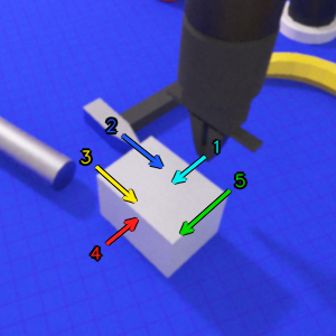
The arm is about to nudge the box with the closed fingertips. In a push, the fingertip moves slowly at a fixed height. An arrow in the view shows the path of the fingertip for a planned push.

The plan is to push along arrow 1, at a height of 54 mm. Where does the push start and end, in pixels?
From (204, 157) to (174, 181)

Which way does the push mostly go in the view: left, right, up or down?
left

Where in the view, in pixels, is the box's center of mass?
(159, 204)

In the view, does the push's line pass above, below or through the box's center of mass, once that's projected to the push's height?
Through it

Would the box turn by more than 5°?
No.
